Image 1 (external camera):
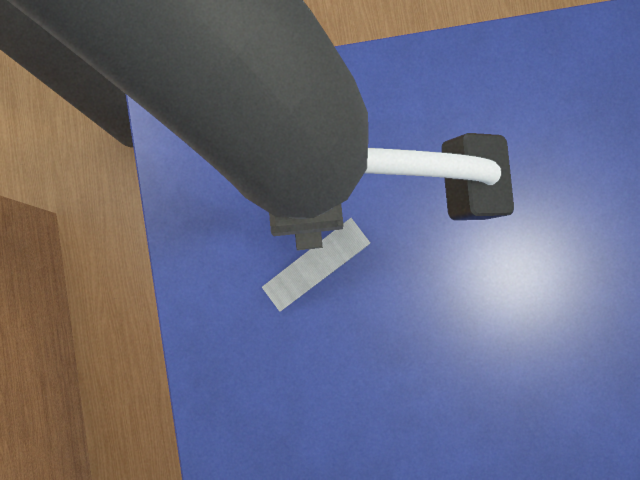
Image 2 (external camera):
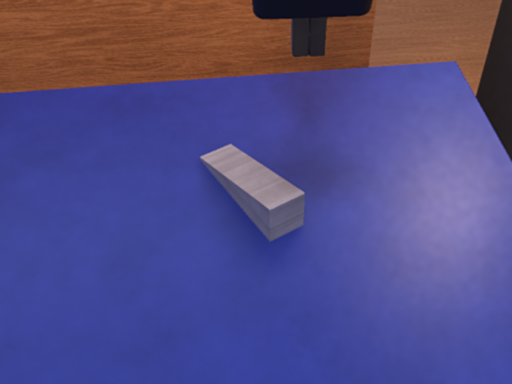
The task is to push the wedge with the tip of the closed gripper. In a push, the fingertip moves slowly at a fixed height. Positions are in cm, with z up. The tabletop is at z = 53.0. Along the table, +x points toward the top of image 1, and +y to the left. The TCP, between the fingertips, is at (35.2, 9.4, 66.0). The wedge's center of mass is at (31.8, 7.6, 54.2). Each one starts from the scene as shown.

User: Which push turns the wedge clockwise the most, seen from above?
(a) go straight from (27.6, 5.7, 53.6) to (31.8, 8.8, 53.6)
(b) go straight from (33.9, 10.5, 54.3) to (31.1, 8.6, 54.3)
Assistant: (a)

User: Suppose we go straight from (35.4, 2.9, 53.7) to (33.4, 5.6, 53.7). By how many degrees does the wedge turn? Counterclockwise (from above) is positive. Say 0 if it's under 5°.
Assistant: 0

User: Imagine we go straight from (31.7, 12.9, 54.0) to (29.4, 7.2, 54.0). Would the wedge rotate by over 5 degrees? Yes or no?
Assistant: Yes

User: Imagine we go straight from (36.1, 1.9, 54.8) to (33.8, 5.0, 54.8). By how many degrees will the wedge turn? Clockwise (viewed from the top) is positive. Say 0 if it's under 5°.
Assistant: 0

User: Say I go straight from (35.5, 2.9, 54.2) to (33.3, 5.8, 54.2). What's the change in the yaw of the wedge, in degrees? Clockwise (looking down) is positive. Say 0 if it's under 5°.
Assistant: 0

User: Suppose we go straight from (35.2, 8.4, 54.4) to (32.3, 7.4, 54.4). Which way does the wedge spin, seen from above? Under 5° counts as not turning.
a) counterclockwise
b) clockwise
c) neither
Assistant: b

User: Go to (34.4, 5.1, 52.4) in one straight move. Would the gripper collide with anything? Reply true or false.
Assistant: true

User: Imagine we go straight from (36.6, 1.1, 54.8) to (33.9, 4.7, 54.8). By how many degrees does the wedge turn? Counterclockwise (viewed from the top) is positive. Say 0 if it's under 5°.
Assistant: 0

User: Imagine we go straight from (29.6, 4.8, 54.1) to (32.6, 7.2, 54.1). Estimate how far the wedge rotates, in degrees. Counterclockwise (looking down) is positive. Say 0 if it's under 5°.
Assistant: 25

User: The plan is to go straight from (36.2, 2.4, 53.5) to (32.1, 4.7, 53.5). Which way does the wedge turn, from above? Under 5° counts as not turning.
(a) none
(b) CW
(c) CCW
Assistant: b

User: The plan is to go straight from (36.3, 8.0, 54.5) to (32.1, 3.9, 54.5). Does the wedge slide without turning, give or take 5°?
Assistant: No

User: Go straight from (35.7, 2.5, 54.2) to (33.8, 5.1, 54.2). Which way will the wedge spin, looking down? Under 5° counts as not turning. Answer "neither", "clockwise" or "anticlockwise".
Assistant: neither
